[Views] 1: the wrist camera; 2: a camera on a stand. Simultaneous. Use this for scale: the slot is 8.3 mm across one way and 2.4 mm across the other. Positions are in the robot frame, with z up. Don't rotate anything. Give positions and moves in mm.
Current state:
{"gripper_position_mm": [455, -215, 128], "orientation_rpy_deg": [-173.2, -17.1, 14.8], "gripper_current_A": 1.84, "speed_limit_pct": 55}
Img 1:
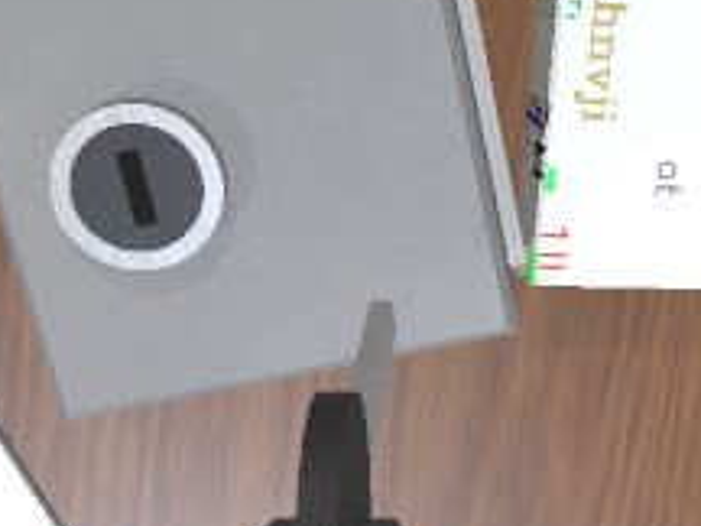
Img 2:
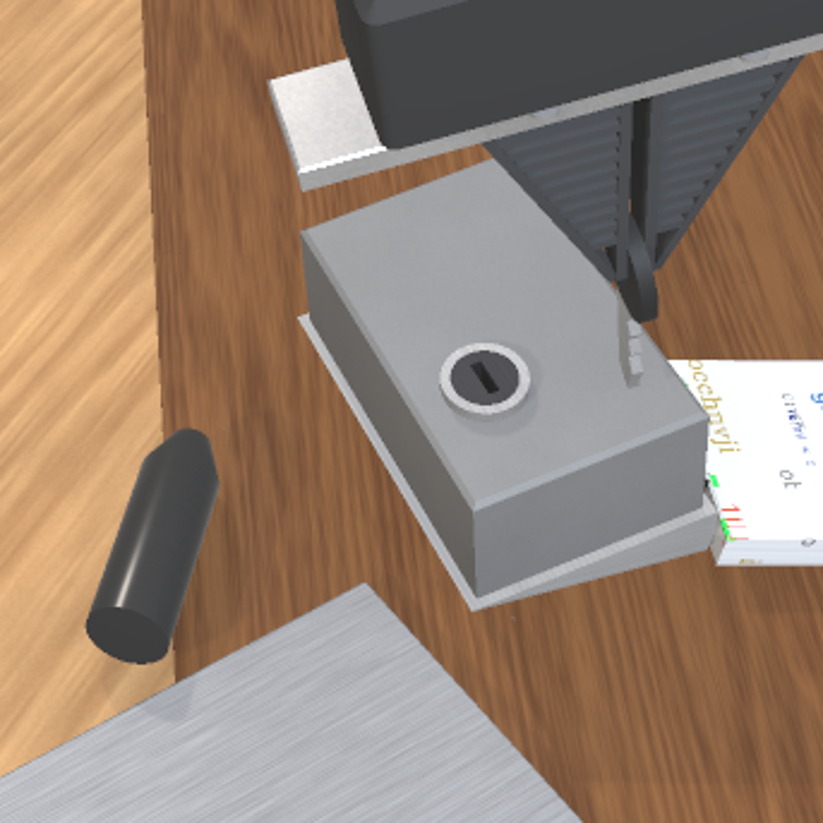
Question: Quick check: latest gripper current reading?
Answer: 1.84 A
